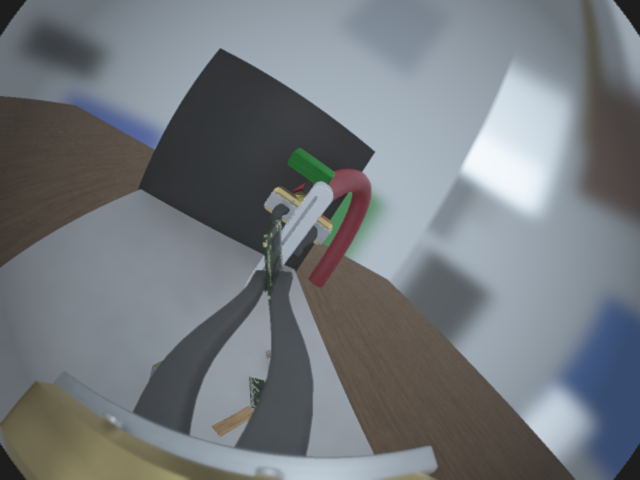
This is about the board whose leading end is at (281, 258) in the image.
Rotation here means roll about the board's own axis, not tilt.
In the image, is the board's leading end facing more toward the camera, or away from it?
away
